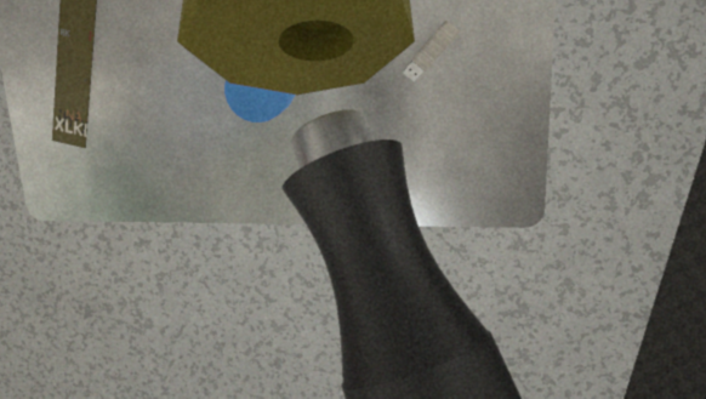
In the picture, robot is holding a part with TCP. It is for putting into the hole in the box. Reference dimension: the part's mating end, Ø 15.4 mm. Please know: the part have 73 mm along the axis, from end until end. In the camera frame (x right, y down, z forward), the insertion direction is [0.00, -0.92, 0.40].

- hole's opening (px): (316, 42)
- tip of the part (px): (327, 129)
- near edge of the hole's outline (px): (315, 20)
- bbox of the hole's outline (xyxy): [278, 20, 353, 61]
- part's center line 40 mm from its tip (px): (413, 354)
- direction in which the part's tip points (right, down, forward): [-0.31, -0.85, 0.43]
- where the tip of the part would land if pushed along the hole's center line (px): (325, 42)
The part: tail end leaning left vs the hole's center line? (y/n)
no
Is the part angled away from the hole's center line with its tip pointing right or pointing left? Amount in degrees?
left, 18°
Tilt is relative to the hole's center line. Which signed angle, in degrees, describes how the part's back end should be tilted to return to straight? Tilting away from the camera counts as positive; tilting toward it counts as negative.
+2°
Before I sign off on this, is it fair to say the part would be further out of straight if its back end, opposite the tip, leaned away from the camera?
No
